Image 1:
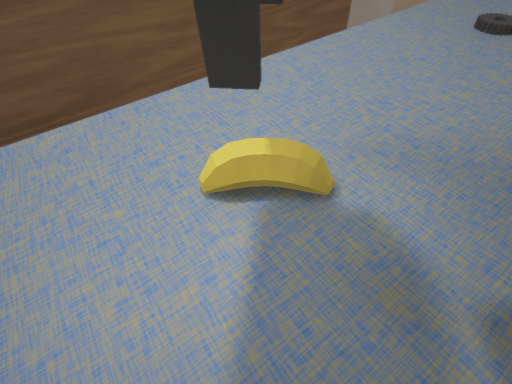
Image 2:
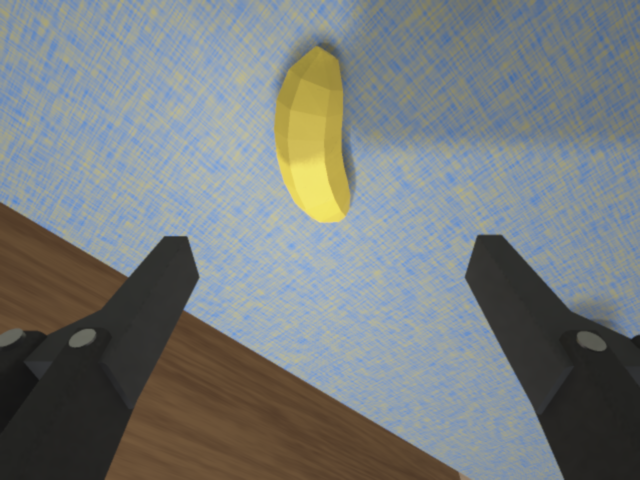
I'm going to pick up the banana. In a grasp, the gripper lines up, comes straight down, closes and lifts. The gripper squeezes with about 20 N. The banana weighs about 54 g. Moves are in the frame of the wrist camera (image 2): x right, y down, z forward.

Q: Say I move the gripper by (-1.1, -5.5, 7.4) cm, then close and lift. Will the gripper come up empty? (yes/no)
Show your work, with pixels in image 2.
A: Open fingertips: (226, 150) and (387, 148)
Their height above the table: 1.2 cm
Way in: clear.
The fingers overlap it by 1.8 cm from their tips.
Width at the pads: 3.6 cm
Once gripped, the pads press on it about 5° from head-on.
Weight: about 54 g
Center of mass: (314, 152), 0.3 cm horizontally from the middle of where it's gripped
The pads can hold that.
Answer: no

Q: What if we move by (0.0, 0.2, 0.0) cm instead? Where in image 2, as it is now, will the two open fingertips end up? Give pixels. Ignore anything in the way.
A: (194, 263) and (470, 263)

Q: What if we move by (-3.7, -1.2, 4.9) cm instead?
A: (155, 226) and (341, 225)

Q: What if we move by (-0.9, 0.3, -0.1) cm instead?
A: (165, 266) and (442, 265)

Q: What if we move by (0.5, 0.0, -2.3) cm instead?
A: (178, 263) and (536, 262)

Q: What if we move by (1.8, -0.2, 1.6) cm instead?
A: (258, 249) and (498, 248)

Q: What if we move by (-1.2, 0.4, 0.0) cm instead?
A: (156, 271) and (431, 271)
